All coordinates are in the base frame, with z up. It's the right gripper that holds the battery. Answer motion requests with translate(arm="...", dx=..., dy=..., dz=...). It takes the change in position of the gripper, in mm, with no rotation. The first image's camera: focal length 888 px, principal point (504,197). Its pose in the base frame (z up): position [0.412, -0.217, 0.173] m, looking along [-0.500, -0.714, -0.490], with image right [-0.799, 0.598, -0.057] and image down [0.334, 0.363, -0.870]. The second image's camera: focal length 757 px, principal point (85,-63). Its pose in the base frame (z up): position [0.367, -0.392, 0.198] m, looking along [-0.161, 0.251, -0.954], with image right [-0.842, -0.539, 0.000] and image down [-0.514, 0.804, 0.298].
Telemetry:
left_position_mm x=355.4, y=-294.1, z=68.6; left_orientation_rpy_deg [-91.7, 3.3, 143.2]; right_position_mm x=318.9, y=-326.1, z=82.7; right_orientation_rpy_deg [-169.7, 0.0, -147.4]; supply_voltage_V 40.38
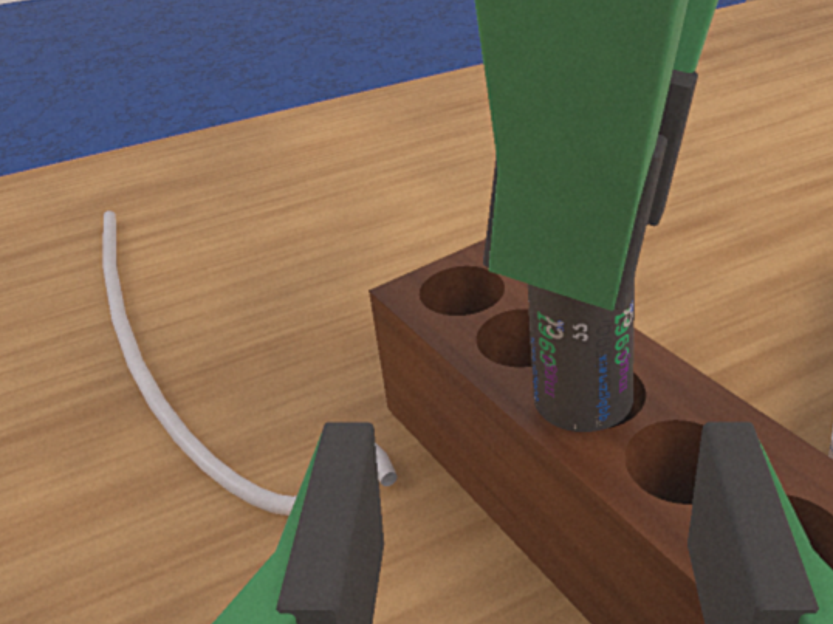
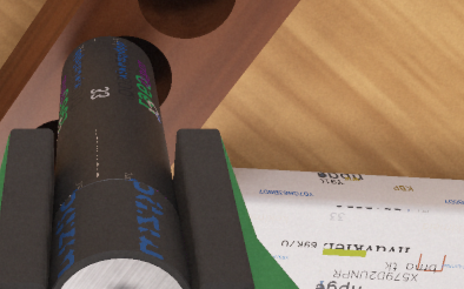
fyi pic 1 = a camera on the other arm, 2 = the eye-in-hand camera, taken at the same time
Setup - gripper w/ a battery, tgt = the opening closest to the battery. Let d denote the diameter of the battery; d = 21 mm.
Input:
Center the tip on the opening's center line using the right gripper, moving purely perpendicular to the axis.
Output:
translate(arm="right", dx=-4.1, dy=-0.9, dz=0.0)
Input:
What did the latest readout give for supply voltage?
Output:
40.38 V
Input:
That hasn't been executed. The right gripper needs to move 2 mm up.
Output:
translate(arm="right", dx=0.0, dy=0.0, dz=2.0)
